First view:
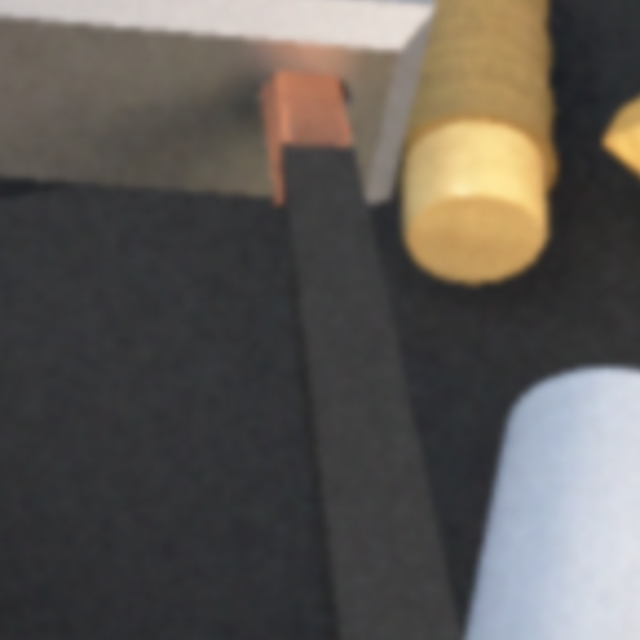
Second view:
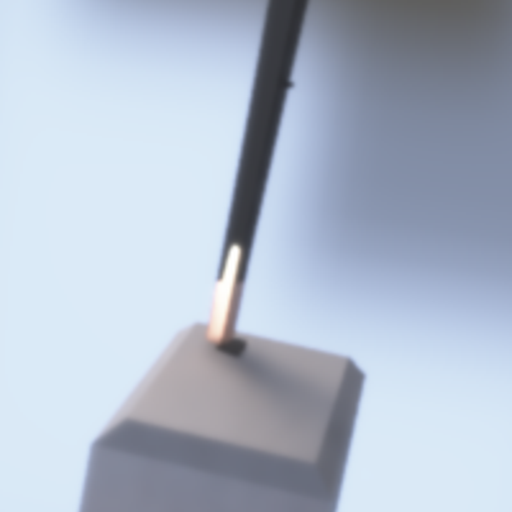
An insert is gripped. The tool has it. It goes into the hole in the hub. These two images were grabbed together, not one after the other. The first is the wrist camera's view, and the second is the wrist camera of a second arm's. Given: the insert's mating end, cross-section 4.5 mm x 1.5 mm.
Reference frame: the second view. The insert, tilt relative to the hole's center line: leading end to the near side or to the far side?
Near side
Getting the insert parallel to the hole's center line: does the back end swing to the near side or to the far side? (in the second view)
Near side
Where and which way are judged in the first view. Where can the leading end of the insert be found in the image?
(303, 81)
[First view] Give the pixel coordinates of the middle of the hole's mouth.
(305, 89)
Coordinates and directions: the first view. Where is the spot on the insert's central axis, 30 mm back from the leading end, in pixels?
(385, 588)
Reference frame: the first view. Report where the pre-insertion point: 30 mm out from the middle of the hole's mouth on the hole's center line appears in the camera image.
(306, 595)
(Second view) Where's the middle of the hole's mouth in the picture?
(231, 345)
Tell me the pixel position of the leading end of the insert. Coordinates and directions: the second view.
(219, 339)
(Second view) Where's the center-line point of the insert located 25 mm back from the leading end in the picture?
(281, 33)
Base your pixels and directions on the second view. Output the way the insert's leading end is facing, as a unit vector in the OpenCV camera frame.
[-0.20, 0.98, 0.07]
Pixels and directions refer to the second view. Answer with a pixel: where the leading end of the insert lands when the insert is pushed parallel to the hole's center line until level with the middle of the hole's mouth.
(218, 343)
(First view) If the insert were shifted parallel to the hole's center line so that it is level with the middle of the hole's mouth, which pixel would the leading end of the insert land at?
(303, 75)
